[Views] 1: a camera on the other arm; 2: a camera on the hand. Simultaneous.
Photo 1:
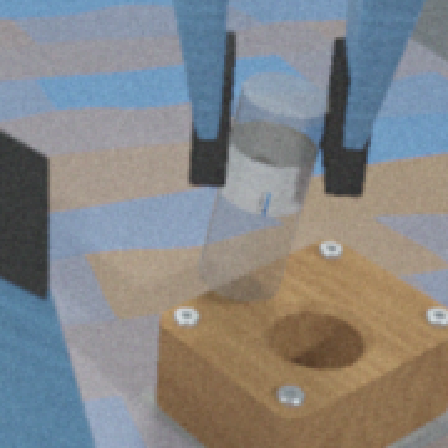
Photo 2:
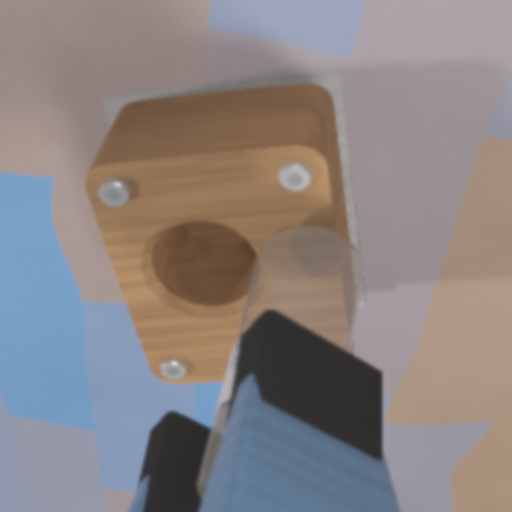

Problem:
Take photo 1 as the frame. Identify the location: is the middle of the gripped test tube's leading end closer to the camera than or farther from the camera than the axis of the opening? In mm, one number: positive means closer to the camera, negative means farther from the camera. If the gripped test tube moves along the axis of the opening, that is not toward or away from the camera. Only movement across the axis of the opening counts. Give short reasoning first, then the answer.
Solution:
Photo 1: tip at (238, 279), opening at (317, 334)
Photo 2: tip at (312, 261), opening at (203, 271)
Let g be the gap along the axis, d the offset away from photo 1's camera, and s the offset to the right in photo 1
s ≈ -18.3 mm
In photo 1 it looks 9.6 mm out along the axis: 0.8 g + 0.6 d + 0.02 s = 9.6
In photo 2 it looks 18.1 mm across the axis (right is positive): 0.91 d - 0.42 s = 18.1
Solving: g = 3.9 mm, d = 11.4 mm
=> -11.4
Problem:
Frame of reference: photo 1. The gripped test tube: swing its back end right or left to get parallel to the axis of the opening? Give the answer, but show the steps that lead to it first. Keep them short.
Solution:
Tip at (238, 279)
30 mm back along its center line: (267, 167)
If it were straight, that would be at (248, 164)
The difference has a component of 19.7 px right
At about 4.76 px/mm, that's 19.7 / 4.76 = 4.1 mm
Its back end leans asin(4.1 / 30) = 8° that way, so its tip points left
=> left
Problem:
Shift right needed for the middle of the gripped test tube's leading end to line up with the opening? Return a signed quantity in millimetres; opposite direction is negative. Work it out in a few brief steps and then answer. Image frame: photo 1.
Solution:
Tip at (238, 279), opening at (317, 334)
Gap along the axis ≈ 3.9 mm
Pushed straight in, it lands at (236, 293)
Its miss has a component of 84.2 px left
Scale that way ≈ 4.6 px/mm
Offset = 84.2 / 4.6 = 18.3 mm
=> +18.3
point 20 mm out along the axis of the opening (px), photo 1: (327, 258)
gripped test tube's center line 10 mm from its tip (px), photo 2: (303, 302)
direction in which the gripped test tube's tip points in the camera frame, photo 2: [0.11, -0.80, 0.59]
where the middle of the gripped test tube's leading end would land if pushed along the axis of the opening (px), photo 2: (313, 247)
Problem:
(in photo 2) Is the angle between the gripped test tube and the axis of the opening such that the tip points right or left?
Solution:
right
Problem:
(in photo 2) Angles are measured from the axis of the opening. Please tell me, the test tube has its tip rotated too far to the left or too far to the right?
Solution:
Too far to the right.
